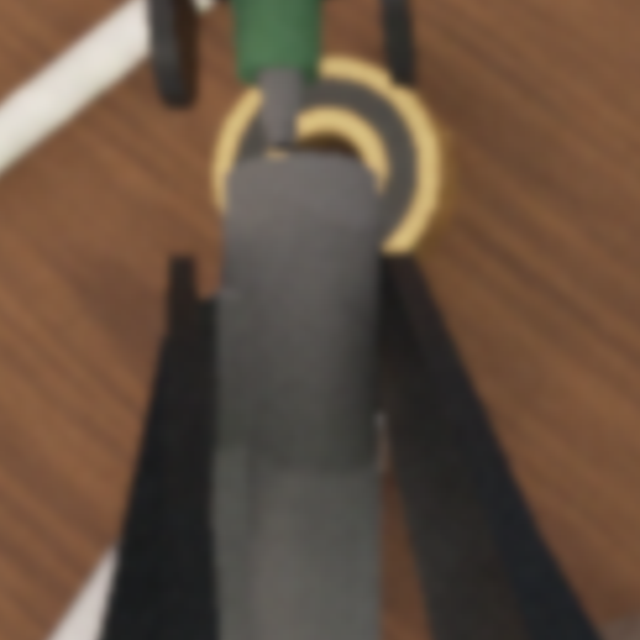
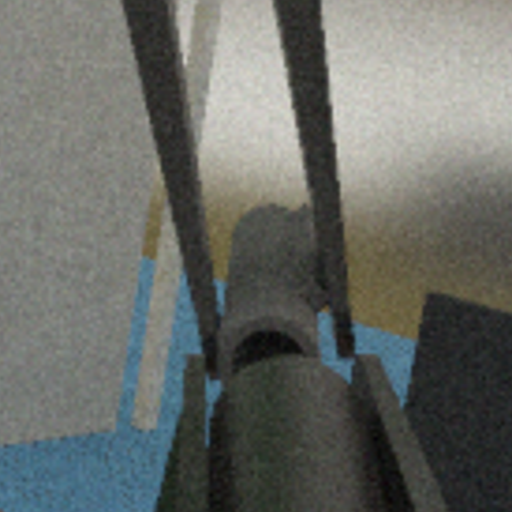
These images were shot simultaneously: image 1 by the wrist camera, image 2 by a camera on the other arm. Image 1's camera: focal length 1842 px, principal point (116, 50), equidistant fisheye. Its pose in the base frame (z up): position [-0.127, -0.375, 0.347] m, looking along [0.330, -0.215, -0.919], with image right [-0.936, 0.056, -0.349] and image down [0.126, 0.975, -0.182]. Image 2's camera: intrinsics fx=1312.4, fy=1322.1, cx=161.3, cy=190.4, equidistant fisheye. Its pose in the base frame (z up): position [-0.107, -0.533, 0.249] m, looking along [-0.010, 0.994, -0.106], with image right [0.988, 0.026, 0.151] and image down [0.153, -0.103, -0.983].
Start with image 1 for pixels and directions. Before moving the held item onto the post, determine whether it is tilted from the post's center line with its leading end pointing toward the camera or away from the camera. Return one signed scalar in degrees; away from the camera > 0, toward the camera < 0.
-1
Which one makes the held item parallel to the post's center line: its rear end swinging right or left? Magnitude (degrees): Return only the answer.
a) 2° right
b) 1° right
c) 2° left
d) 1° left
a
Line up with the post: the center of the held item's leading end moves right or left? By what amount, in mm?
1.3 mm left
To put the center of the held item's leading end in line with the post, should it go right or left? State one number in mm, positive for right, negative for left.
-1.3
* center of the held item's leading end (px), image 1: (301, 173)
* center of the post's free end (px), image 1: (282, 147)
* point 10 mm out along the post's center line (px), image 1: (286, 279)
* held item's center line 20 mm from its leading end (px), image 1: (299, 446)
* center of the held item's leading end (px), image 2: (268, 364)
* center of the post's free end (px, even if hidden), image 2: (281, 372)
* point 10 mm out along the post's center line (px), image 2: (278, 338)
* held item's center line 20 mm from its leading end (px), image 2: (269, 306)
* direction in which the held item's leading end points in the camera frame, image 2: [-0.09, 0.23, -0.97]
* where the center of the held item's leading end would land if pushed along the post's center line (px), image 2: (269, 372)
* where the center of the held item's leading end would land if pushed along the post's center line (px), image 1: (300, 145)
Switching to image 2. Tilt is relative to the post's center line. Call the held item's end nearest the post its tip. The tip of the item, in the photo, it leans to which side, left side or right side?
left
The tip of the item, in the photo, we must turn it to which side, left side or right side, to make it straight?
right
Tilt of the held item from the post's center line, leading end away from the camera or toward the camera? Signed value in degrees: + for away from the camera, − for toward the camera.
-1
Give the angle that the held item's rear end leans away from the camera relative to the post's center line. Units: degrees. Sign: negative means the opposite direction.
1
